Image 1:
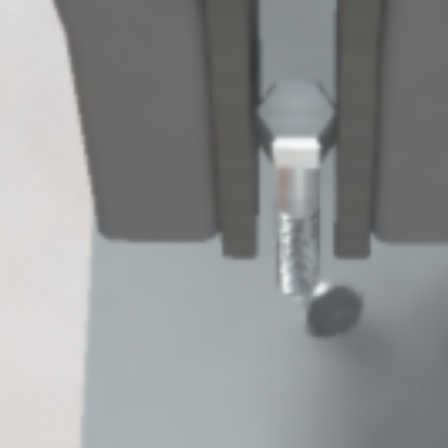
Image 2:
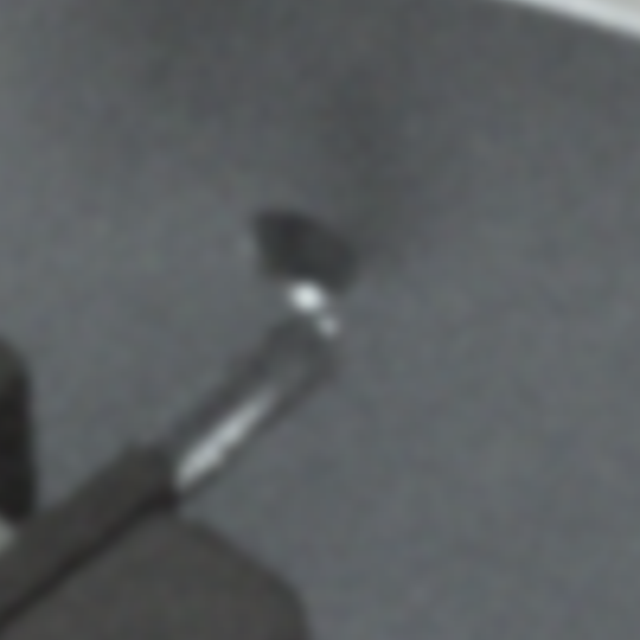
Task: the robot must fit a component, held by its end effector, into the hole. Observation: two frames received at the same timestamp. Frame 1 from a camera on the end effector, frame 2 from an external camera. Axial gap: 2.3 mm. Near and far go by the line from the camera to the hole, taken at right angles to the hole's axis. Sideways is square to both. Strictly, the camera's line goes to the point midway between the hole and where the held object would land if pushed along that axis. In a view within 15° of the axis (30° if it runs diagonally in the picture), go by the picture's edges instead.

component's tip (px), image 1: (298, 281)
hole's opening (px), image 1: (331, 309)
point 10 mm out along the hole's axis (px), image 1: (278, 219)
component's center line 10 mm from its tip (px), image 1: (297, 183)
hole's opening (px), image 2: (303, 258)
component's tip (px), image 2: (322, 341)
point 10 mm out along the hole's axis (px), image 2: (184, 469)
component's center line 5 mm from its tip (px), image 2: (219, 423)
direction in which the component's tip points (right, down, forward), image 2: [0.67, -0.58, 0.47]
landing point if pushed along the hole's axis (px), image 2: (349, 294)
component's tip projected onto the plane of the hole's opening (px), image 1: (309, 300)

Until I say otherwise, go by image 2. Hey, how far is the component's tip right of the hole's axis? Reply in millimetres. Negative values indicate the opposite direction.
2

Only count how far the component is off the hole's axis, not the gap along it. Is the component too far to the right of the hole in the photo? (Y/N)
Y

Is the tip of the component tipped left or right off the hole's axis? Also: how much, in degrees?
20° right

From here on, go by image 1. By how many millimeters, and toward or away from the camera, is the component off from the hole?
2 mm away from the camera.

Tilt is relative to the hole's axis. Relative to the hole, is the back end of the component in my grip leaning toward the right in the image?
Yes
